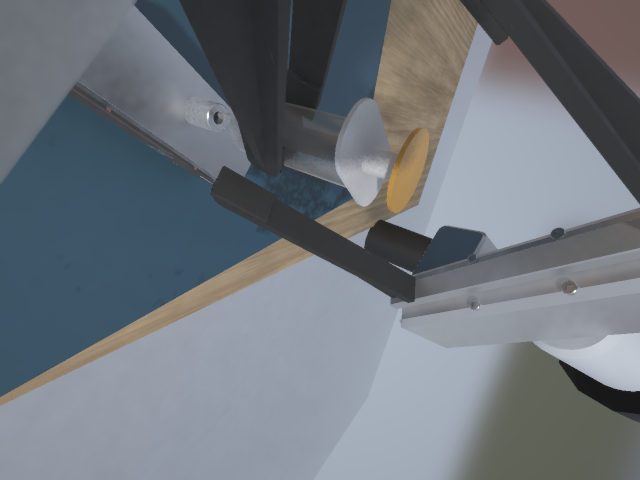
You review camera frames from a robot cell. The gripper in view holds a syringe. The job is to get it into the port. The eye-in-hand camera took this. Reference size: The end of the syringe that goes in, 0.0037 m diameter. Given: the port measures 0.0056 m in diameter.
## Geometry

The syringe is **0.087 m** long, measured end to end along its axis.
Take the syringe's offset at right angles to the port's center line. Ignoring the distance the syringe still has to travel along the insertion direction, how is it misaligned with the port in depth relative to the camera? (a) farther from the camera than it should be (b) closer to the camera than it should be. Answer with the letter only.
b
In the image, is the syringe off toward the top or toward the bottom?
Top
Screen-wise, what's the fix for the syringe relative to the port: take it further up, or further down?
Take it further down on the screen.
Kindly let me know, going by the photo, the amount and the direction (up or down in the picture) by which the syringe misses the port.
Up, 2 mm
